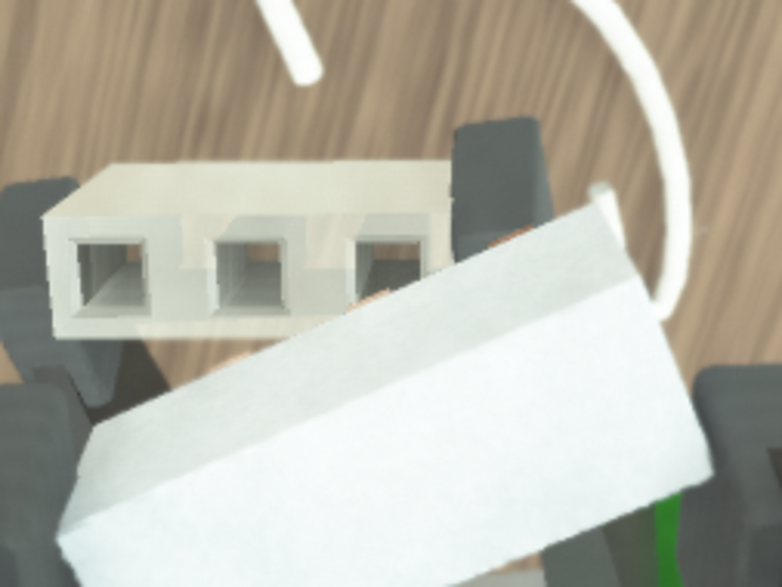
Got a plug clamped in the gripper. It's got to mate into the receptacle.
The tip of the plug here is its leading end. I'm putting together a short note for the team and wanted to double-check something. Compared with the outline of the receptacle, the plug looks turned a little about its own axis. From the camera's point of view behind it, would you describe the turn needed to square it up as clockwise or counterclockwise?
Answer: Clockwise
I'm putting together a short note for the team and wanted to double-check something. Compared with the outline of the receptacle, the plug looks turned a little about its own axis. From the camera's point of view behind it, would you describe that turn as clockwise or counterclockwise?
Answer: Counterclockwise
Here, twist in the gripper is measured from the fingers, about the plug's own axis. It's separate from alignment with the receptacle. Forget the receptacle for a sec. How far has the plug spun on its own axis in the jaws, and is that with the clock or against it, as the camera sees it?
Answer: 23 degrees against the clock
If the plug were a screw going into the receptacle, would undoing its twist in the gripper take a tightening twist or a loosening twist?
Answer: It would take a tightening twist of 23 degrees.
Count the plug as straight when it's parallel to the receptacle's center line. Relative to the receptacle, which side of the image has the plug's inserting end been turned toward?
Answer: Left
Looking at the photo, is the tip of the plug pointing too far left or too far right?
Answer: It's pointing too far left.
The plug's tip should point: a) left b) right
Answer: b
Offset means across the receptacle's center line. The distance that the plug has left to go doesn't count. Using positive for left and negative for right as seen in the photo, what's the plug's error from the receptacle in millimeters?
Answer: -12.1 mm
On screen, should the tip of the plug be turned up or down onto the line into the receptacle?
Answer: down
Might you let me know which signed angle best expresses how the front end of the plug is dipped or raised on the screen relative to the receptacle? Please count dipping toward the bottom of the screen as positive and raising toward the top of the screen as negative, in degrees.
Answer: -2°
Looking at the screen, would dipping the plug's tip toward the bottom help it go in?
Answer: Yes
